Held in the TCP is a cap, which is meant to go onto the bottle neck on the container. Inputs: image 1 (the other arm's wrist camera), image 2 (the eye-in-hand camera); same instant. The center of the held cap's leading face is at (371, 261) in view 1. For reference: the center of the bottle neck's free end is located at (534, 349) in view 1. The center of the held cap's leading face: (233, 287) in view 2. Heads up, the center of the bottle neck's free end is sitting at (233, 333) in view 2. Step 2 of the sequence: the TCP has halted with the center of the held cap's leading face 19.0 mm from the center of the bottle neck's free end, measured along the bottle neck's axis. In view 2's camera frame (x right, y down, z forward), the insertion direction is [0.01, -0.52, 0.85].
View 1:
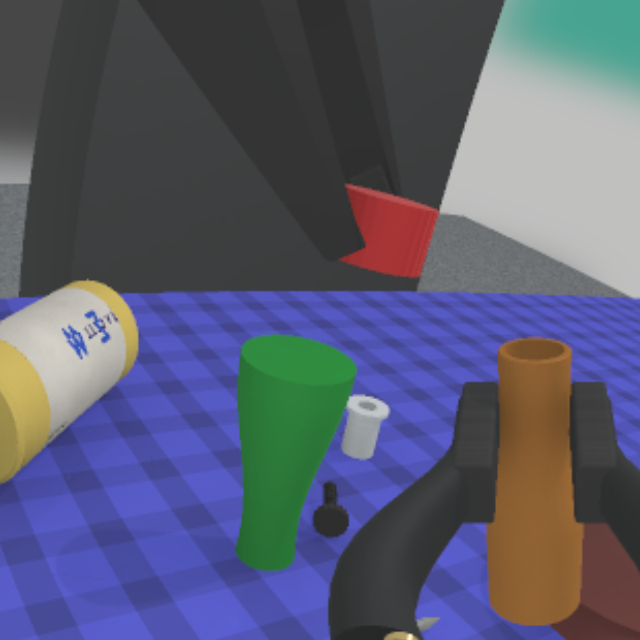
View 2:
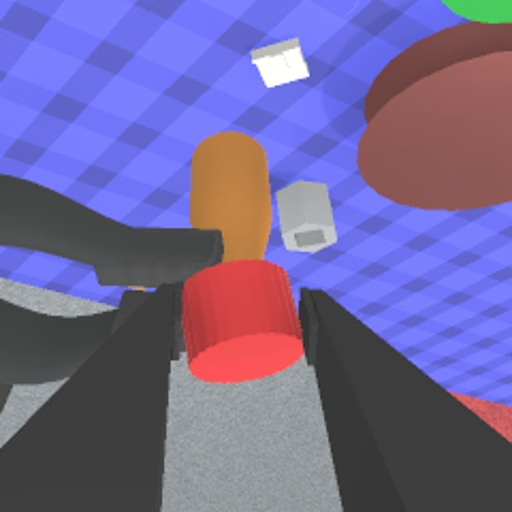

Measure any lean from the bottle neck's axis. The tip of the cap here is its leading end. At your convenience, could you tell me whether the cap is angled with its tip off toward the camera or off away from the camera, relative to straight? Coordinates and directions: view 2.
Toward
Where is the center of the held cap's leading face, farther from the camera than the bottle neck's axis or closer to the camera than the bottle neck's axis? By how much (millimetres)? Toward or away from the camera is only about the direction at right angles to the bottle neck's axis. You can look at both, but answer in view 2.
Closer, 35 mm
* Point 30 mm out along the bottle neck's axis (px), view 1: (534, 210)
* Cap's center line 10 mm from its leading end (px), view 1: (384, 217)
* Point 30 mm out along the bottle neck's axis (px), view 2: (236, 448)
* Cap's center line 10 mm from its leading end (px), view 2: (243, 336)
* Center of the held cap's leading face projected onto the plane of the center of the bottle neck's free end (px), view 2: (231, 221)
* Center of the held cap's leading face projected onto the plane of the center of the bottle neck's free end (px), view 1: (377, 345)
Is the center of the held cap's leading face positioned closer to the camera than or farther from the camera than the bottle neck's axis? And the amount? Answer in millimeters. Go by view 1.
Farther, 7 mm
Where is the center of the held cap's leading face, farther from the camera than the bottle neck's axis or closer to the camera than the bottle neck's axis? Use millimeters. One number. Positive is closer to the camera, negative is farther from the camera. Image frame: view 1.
-7
